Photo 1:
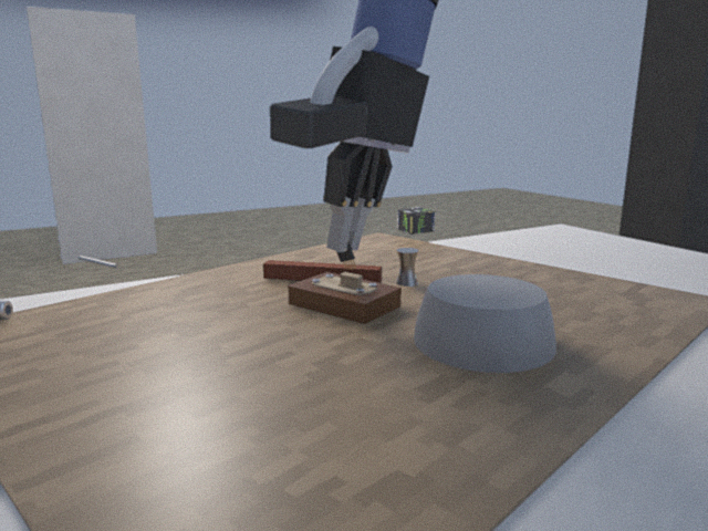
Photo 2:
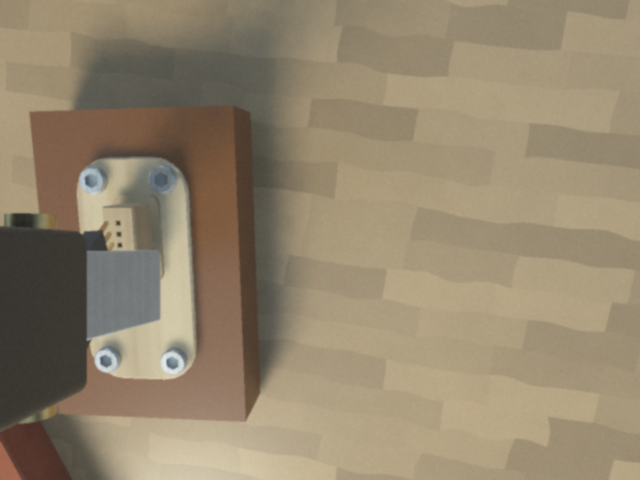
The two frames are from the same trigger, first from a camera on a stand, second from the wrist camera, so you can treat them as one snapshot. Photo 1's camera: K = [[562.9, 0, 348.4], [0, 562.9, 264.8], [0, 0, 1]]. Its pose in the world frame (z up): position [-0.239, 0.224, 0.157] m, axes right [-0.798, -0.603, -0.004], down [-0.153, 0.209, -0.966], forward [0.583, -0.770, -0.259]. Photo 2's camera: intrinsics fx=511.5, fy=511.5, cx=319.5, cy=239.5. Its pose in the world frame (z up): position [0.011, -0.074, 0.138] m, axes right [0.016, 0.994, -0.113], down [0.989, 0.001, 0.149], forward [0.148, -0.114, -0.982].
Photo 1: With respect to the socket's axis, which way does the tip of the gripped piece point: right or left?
right
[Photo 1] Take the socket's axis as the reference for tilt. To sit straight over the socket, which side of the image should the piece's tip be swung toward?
Left
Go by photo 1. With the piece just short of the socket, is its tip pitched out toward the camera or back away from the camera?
Out toward the camera
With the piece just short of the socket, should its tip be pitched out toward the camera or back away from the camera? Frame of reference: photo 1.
Back away from the camera
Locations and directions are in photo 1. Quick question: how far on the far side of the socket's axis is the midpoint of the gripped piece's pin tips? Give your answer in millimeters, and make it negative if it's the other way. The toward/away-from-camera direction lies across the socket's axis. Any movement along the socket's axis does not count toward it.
-1.7
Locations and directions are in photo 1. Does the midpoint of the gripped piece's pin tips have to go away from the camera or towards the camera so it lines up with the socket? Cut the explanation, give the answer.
away
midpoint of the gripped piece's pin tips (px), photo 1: (351, 268)
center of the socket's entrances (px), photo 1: (351, 274)
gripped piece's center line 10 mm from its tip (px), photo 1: (346, 257)
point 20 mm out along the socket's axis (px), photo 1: (351, 251)
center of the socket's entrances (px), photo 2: (119, 244)
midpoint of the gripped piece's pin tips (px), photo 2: (112, 243)
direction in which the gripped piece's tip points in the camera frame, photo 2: [-0.09, -0.44, 0.90]
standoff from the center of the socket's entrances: 5.5 mm
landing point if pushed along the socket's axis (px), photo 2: (124, 240)
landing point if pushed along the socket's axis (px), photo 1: (351, 275)
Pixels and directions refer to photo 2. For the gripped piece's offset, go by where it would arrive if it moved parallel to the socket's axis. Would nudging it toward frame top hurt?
Yes
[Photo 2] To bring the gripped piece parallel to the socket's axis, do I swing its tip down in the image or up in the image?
down
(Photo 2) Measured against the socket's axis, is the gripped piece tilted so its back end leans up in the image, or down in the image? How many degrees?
20° down
